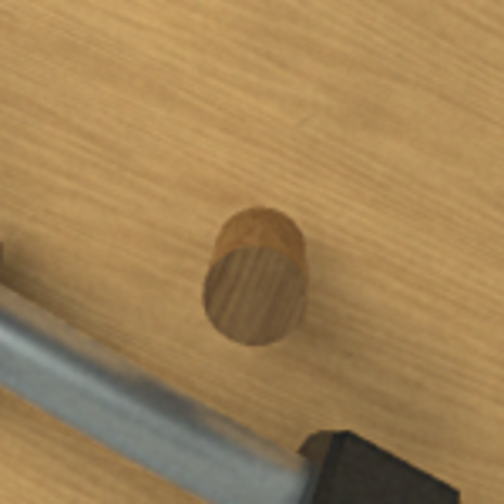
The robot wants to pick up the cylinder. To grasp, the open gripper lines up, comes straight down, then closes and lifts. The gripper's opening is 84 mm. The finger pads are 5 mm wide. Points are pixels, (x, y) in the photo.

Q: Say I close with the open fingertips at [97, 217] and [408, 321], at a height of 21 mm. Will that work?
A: Yes.
